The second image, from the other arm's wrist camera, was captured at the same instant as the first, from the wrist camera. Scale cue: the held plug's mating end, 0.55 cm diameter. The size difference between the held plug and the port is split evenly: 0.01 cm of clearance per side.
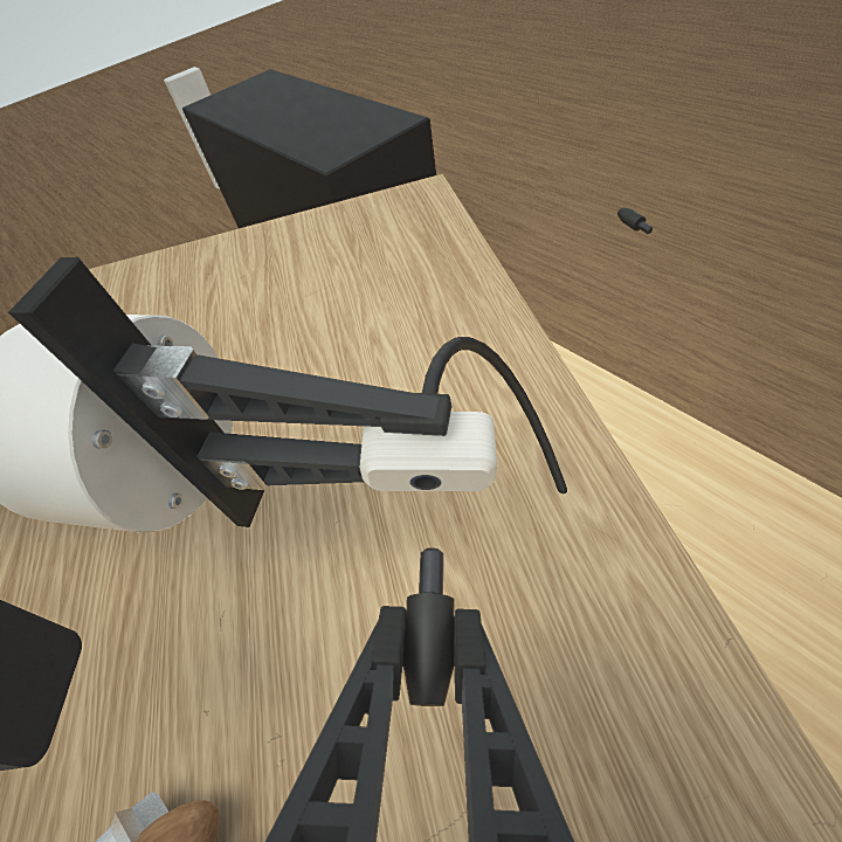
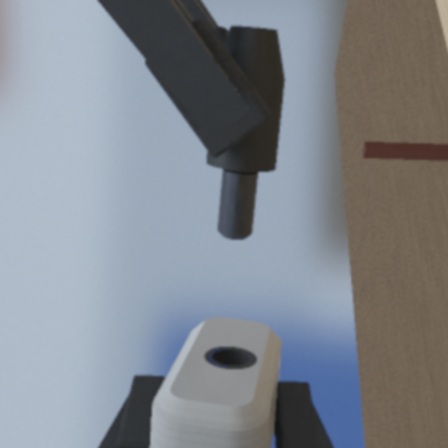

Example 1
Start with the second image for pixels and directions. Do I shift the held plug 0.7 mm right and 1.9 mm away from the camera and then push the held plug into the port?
Not yet. That move goes the wrong way. Move the held plug 0.7 mm right and 1.9 mm toward the camera. Then slide it straight in.
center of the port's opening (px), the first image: (425, 482)
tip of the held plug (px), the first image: (432, 550)
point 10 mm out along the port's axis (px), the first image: (425, 518)
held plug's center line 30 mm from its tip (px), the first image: (427, 697)
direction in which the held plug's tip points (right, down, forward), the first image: [0.04, -0.84, 0.55]
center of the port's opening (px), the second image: (230, 357)
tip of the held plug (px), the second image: (234, 236)
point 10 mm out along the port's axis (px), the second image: (235, 294)
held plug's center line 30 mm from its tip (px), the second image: (253, 36)
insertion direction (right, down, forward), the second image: [-0.06, 0.99, 0.11]
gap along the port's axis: 18.4 mm
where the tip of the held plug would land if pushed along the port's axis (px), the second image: (226, 352)
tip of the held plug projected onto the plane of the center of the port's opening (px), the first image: (432, 480)
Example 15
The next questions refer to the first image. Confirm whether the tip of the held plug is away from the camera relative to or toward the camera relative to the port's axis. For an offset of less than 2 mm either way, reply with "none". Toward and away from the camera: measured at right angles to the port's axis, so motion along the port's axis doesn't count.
none
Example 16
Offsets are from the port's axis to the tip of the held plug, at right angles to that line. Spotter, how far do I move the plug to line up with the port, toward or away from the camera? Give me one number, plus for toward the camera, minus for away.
-1.0 mm
